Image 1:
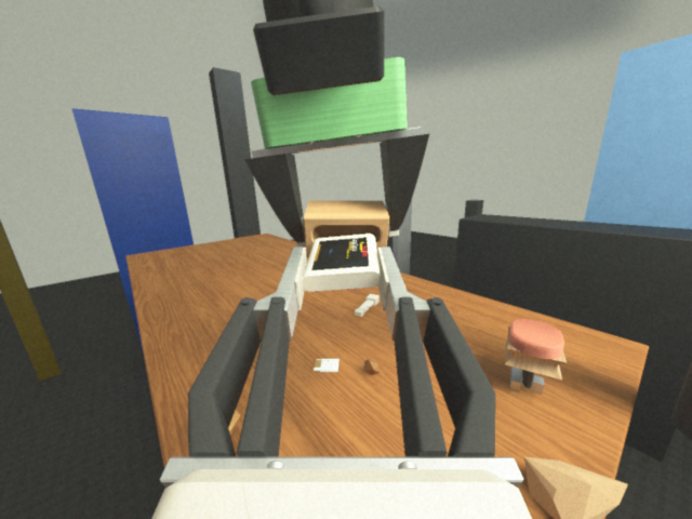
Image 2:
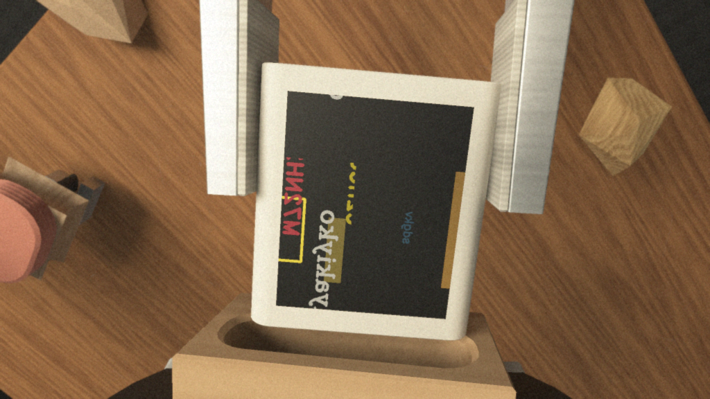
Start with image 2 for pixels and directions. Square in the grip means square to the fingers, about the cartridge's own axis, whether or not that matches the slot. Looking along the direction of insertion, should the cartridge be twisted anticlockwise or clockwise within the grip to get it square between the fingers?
clockwise

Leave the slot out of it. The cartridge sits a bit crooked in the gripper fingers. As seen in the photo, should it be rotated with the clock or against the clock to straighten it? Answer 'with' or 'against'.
with

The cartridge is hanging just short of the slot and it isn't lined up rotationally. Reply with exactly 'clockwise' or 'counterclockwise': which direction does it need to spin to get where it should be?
clockwise

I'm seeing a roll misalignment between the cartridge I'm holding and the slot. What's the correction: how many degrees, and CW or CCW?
7° CW

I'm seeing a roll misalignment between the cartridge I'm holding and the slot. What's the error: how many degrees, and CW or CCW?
7° CCW

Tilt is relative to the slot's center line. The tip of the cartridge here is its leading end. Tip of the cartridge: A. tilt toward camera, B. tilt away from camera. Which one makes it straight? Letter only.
A

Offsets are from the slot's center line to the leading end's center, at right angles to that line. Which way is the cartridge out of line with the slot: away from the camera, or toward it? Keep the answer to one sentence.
It is out of line away from the camera.

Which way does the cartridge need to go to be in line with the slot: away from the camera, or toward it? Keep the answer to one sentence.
It needs to go toward the camera.

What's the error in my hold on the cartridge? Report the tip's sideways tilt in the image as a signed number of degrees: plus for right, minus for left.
-2°

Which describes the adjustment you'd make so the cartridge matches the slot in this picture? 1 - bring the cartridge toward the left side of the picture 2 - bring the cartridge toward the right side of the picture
1

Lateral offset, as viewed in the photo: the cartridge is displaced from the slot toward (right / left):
Right
